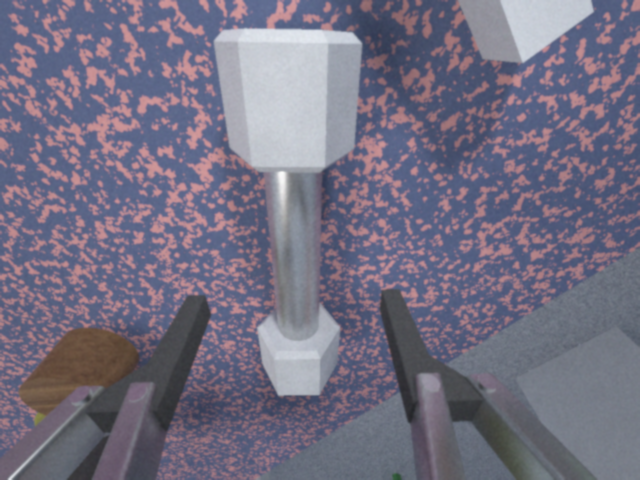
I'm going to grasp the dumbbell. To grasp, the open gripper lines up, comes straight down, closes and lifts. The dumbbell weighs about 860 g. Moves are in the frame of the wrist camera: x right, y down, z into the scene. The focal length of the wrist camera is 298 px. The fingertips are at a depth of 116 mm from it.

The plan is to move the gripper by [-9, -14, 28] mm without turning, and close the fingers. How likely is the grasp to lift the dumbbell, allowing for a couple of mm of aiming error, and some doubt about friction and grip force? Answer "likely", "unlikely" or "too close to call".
too close to call
